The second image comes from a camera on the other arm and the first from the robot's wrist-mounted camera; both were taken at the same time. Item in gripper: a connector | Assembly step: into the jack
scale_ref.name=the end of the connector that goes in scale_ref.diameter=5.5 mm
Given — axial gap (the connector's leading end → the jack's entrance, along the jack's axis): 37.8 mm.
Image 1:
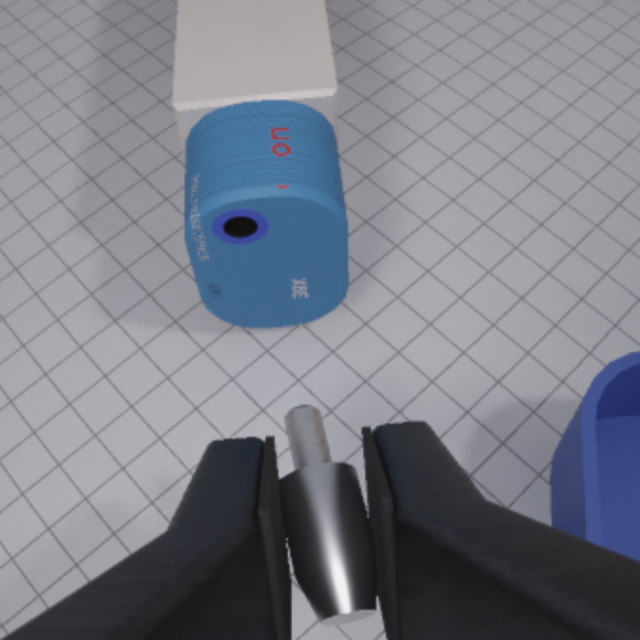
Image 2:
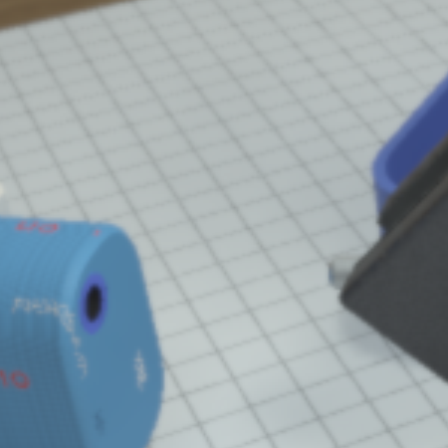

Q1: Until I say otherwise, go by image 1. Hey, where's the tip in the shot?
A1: (301, 410)
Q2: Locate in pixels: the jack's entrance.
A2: (240, 227)
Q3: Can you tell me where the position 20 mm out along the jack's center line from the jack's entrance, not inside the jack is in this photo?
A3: (244, 325)
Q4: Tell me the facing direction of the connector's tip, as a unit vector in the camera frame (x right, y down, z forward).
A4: [-0.22, -0.82, 0.53]
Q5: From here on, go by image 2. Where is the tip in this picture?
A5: (330, 272)
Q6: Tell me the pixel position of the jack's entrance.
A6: (93, 303)
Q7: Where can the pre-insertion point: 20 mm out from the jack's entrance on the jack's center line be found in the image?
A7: (211, 312)
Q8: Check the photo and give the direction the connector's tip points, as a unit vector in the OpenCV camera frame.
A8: [-1.00, 0.00, 0.04]
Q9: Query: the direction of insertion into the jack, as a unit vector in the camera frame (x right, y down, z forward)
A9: [-0.99, -0.07, 0.13]
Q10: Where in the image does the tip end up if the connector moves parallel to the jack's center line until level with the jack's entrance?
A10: (109, 257)
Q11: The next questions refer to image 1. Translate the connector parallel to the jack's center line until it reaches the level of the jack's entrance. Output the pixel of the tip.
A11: (284, 209)
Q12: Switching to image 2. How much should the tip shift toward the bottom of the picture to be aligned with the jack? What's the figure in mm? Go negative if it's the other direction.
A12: 8
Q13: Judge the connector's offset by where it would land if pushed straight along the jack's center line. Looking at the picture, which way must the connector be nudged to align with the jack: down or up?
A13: Down
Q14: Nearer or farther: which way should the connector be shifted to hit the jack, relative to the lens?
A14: Nearer
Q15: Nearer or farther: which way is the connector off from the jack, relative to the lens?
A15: Farther
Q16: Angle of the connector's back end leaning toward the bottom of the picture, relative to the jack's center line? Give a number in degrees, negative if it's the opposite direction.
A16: -4
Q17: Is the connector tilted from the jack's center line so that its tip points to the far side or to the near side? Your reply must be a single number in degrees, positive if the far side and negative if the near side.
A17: -5
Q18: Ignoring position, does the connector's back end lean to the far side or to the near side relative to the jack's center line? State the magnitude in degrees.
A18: Far side, 5°
